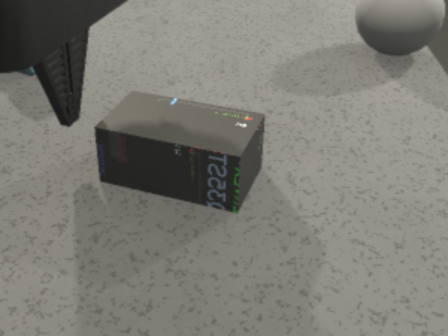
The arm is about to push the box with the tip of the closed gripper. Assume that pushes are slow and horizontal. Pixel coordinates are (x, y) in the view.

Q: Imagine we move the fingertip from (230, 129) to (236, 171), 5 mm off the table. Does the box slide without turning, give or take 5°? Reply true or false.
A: false
